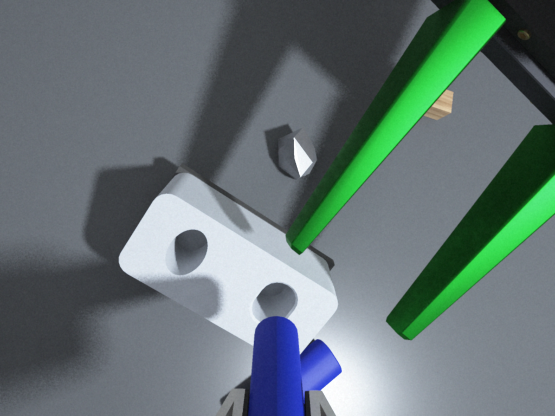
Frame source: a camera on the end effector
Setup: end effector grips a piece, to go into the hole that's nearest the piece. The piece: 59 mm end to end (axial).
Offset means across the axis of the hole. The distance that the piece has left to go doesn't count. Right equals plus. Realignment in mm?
-1.0 mm
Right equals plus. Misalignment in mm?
1.0 mm
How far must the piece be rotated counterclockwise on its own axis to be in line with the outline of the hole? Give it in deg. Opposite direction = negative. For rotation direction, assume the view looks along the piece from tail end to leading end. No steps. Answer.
-34
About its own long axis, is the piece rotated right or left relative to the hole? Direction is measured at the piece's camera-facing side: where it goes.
Left
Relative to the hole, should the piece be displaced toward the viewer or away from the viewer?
Away from the viewer
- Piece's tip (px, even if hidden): [276, 340]
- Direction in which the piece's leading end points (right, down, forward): [0.00, -0.32, 0.95]
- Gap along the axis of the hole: 36.7 mm
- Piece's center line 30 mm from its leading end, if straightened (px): [276, 397]
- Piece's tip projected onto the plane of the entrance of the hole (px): [275, 293]
